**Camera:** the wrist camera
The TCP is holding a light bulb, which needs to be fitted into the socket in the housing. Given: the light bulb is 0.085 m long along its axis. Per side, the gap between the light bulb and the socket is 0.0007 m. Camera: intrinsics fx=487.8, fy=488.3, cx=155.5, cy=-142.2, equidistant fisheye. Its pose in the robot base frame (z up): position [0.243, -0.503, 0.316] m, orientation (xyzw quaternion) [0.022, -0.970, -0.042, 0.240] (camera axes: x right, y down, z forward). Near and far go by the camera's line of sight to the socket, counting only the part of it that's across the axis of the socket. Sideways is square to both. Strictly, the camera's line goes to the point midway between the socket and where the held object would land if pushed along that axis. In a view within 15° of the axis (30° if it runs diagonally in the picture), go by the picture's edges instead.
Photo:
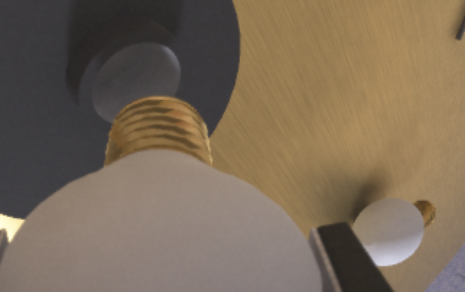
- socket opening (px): [137, 85]
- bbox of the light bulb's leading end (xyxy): [114, 96, 202, 166]
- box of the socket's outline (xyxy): [91, 42, 180, 125]
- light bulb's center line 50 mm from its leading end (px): [158, 271]
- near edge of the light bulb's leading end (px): [135, 101]
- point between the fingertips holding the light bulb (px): [158, 272]
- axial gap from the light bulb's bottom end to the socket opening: 12.4 mm
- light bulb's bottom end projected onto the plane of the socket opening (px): [138, 110]
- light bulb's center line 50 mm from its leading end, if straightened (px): [277, 254]

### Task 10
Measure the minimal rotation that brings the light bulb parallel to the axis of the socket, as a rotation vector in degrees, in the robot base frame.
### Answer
[-3, -28, 0]

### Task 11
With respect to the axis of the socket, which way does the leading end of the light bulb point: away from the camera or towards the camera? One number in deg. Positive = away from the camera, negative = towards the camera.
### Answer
20

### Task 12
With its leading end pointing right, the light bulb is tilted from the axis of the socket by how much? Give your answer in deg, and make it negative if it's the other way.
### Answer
20

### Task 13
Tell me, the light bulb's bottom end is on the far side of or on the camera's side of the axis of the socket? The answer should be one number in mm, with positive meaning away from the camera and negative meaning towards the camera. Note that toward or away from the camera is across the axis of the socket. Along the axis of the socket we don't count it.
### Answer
7.3

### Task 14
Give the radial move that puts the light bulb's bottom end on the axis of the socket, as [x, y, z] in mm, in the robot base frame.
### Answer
[0.5, -8.6, 0.0]

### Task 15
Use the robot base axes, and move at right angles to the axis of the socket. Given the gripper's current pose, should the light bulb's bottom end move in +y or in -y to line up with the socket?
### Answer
-y
